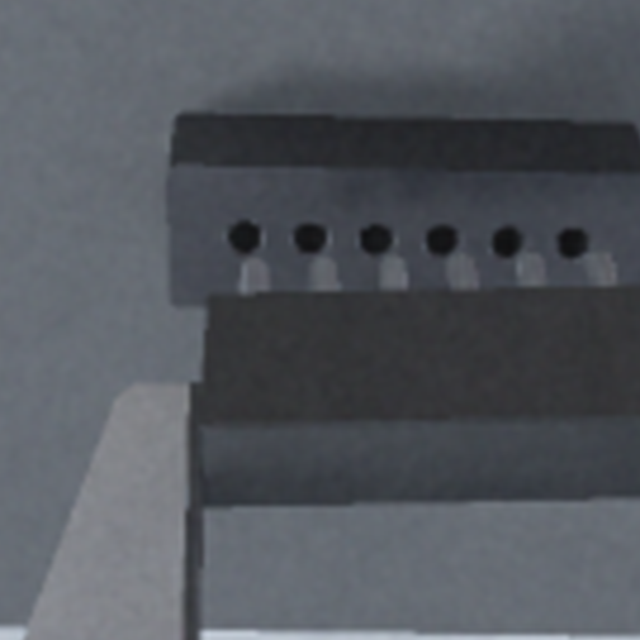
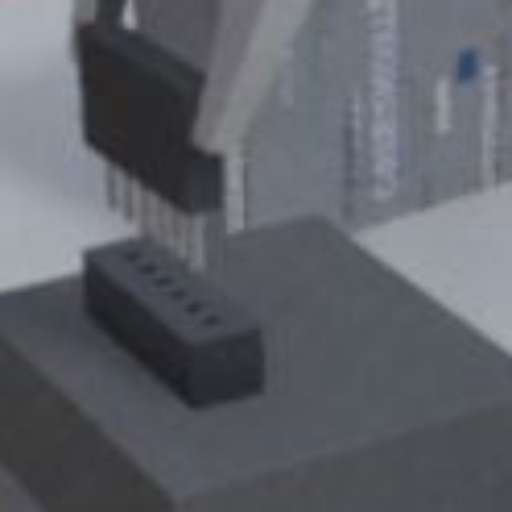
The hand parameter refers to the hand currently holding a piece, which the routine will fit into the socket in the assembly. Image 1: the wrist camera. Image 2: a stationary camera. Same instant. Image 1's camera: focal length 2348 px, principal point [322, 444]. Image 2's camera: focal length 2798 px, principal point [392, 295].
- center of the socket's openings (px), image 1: [409, 242]
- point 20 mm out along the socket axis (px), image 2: [164, 162]
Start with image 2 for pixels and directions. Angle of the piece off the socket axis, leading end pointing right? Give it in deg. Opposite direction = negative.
0.0
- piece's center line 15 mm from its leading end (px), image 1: [437, 361]
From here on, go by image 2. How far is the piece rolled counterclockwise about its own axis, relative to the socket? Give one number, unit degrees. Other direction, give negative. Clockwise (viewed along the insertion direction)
2.4
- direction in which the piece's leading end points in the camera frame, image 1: [-0.01, -0.49, 0.87]
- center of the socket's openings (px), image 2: [169, 286]
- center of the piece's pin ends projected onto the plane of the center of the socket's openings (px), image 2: [156, 287]
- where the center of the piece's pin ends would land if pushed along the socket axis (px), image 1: [421, 221]
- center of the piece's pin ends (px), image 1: [426, 267]
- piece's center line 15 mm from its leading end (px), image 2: [150, 142]
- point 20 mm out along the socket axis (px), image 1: [421, 362]
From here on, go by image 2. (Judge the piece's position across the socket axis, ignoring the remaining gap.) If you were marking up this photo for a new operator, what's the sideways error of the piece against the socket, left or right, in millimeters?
Left, 2.0 mm
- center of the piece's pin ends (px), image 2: [154, 237]
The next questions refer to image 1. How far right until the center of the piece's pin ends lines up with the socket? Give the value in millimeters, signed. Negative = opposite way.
-1.1
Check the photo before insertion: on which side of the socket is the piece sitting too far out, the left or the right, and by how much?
The right, 1.1 mm
